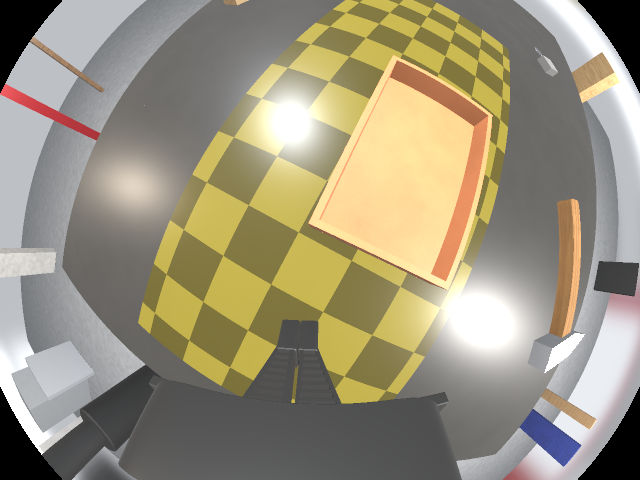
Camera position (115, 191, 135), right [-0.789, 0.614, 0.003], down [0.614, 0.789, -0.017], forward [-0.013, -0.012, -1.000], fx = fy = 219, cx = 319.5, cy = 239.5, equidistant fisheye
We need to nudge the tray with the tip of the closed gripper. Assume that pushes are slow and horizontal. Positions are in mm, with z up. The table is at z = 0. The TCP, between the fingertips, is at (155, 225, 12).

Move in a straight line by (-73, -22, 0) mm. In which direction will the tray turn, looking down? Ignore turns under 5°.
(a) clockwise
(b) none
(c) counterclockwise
b

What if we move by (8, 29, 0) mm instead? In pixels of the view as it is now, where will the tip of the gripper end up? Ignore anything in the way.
(320, 368)

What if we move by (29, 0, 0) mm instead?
(265, 353)

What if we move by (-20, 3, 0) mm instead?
(330, 314)
